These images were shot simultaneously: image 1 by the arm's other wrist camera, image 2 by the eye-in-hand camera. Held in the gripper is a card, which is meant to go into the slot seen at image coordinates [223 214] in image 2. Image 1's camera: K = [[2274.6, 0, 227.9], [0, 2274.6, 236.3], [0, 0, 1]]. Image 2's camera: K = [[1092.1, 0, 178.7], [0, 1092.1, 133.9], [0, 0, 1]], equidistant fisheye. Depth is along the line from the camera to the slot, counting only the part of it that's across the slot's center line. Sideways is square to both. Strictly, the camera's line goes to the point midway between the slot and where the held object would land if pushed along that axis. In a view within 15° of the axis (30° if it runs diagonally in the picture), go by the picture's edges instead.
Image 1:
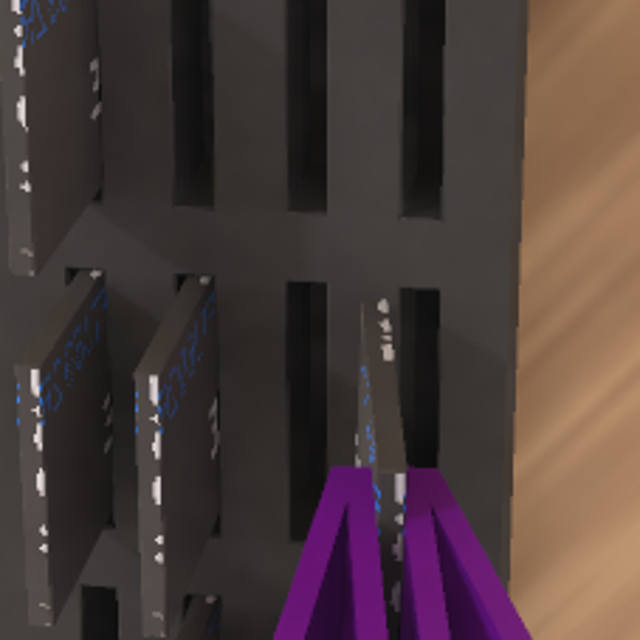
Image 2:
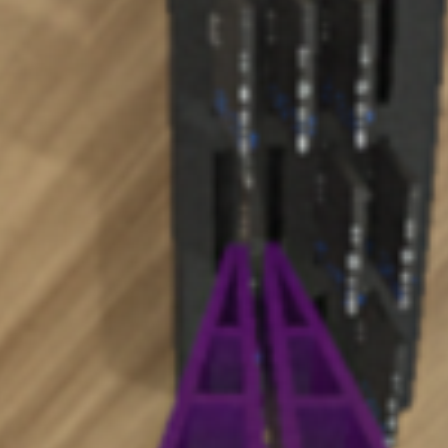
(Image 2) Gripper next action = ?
Swing the card's tail end 9° right and 4° to the far side, pivoting on its leading end. Move the card 4 mm left and 2 mm to the near side. Then guide it straight in.
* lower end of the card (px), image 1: x=369, y=425
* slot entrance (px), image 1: x=417, y=423
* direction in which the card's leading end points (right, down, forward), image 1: [0.02, -0.36, 0.93]
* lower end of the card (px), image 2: x=246, y=218
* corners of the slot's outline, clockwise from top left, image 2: x=213, y=151, x=232, y=149, x=232, y=274, x=214, y=276
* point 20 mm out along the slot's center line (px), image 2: x=246, y=266
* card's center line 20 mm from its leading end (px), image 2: x=251, y=271
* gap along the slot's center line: 2 mm
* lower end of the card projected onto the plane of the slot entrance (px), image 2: x=244, y=214
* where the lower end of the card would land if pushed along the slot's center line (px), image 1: x=372, y=416

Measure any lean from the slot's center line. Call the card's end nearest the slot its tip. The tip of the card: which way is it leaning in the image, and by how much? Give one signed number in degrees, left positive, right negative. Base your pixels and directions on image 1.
10°
